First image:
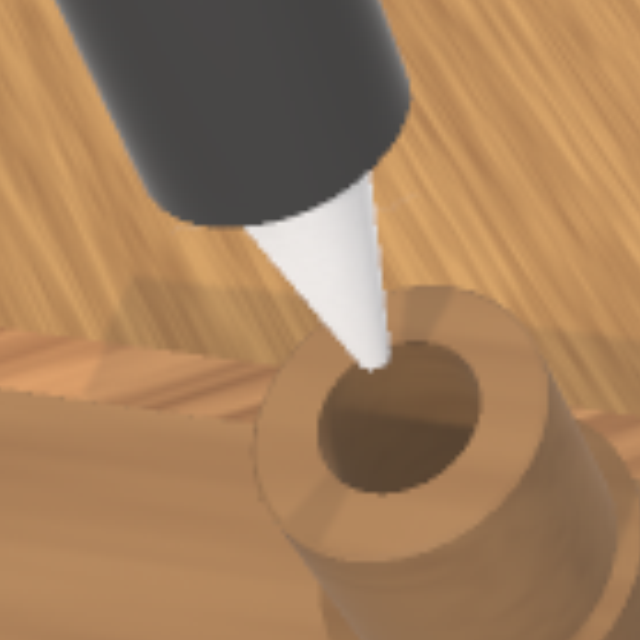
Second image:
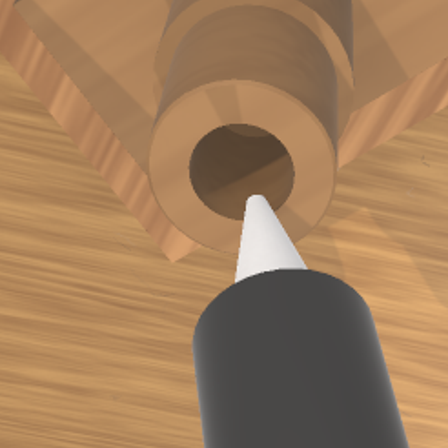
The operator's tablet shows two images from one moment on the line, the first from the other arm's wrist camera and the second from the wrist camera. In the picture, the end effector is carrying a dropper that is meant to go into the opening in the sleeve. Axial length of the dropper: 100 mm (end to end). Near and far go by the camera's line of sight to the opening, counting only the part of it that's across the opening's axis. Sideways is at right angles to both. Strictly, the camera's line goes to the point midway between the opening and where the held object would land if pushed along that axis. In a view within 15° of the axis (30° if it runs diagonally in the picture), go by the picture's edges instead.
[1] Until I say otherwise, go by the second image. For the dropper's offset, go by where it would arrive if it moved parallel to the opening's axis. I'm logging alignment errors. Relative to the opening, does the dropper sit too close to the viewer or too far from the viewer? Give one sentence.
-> It sits too far from the viewer.

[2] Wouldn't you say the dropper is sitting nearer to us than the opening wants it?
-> No

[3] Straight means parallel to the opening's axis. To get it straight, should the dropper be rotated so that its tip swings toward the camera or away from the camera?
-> Away from the camera

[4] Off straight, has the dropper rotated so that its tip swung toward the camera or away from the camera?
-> Toward the camera

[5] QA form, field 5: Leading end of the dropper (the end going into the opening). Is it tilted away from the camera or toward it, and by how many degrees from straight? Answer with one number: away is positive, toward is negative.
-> -6°

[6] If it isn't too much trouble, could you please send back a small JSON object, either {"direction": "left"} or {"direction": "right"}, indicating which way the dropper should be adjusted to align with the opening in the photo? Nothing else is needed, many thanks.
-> {"direction": "left"}

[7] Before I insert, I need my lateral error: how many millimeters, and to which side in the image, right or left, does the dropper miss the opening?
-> 2.0 mm, right

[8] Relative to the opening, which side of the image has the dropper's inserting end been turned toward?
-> Left

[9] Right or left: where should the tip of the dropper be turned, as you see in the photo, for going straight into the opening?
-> right
